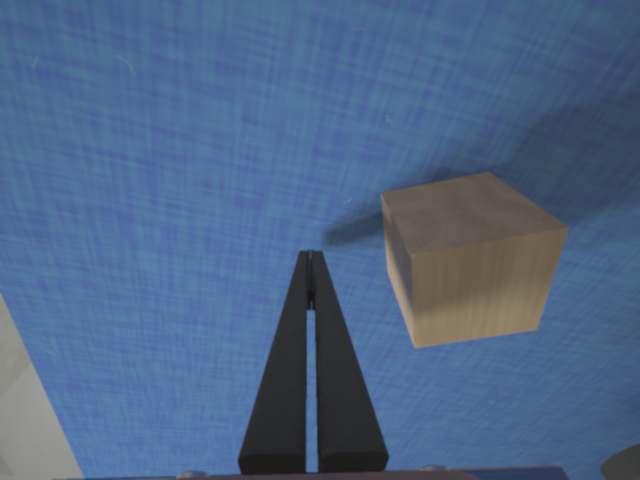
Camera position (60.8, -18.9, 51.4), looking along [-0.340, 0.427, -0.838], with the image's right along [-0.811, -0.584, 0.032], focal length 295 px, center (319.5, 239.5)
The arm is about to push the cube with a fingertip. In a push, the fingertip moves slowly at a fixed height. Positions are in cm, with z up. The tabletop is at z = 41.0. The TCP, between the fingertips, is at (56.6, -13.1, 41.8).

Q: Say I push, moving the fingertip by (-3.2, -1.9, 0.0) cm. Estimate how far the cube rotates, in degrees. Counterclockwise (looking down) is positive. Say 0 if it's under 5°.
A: 10

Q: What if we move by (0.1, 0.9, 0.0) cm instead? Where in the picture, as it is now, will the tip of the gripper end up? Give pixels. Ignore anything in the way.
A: (297, 271)

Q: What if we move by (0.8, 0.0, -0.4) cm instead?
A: (294, 243)

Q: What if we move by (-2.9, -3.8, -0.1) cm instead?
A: (428, 226)

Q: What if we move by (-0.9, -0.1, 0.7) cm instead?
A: (331, 277)
